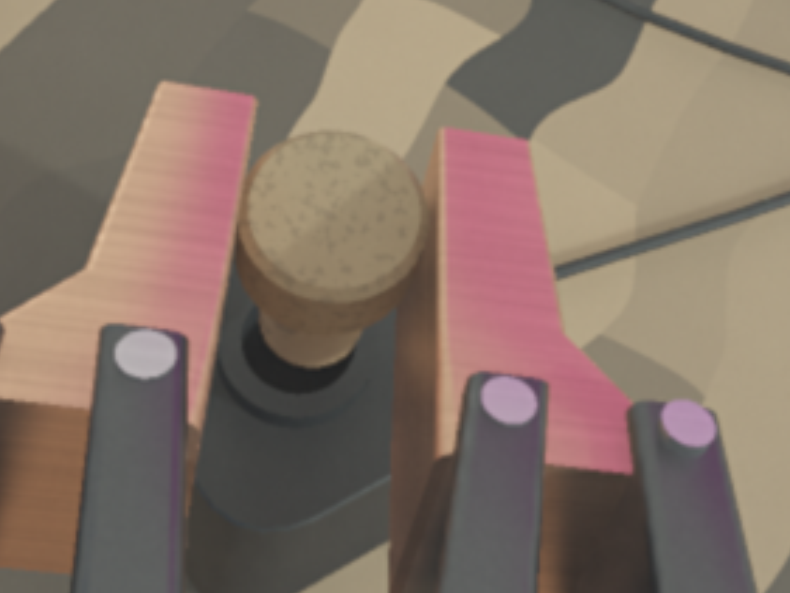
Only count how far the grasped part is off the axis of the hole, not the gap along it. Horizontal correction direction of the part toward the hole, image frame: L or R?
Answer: L

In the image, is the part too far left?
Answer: No
